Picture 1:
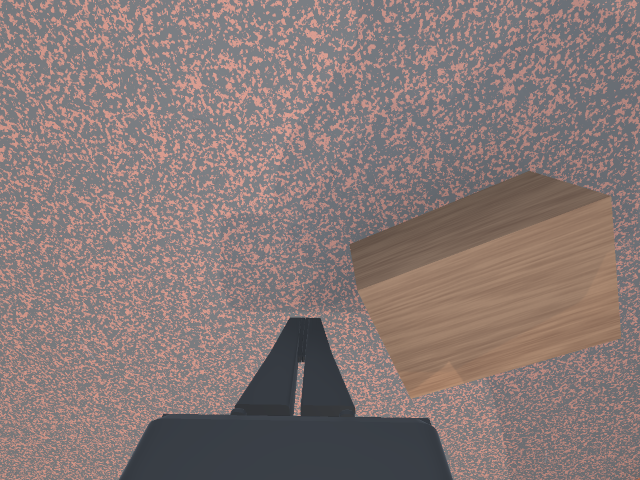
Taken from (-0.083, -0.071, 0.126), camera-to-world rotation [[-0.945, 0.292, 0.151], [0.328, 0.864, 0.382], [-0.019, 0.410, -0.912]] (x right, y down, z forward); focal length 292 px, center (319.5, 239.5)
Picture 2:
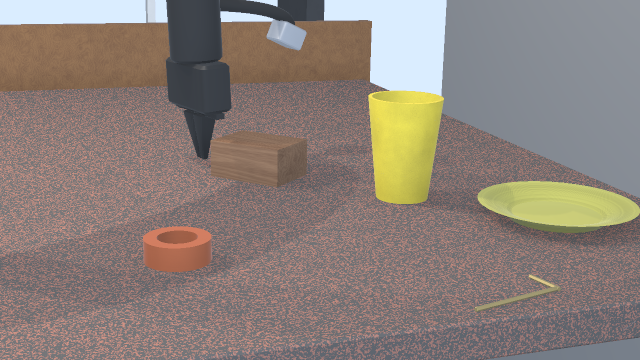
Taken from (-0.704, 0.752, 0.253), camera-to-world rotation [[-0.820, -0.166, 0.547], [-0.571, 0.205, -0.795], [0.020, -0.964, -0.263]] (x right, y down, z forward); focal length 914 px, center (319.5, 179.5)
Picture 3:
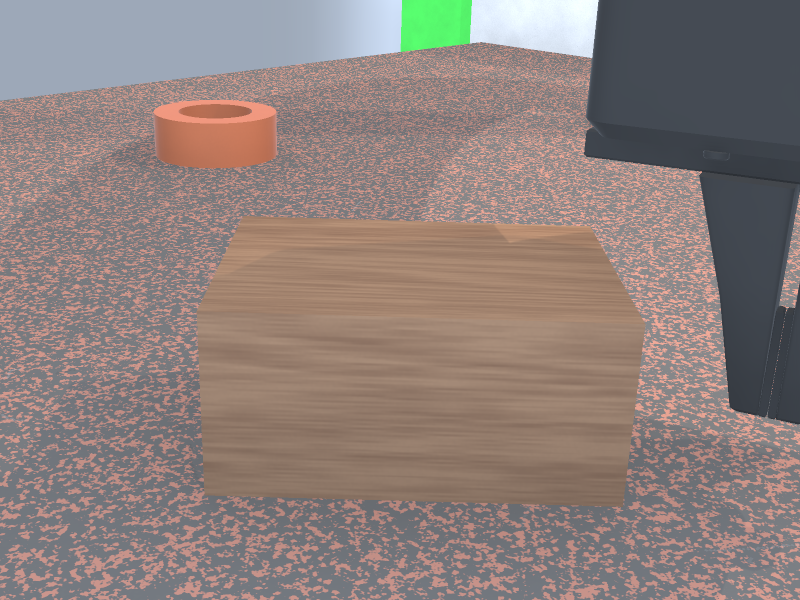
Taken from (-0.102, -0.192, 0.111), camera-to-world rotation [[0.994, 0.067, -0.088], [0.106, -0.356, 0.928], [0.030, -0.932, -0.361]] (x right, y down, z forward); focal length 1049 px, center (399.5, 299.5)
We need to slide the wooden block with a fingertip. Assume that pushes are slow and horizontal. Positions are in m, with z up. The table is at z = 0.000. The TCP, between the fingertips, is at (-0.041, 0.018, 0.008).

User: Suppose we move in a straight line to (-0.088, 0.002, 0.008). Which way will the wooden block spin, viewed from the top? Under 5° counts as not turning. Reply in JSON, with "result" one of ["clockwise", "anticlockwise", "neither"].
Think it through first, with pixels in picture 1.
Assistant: The push goes from (305, 320) to (387, 269).
In picture 1, it goes mostly right.
The center of mass is at (469, 285). Projected to the push's height, it's at (458, 271).
The push's line passes above the center of mass.
Pushing right, above the center of mass, turns it clockwise.
Answer: {"result": "clockwise"}

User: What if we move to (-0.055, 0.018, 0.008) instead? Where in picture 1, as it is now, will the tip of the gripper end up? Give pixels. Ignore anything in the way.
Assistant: (331, 313)
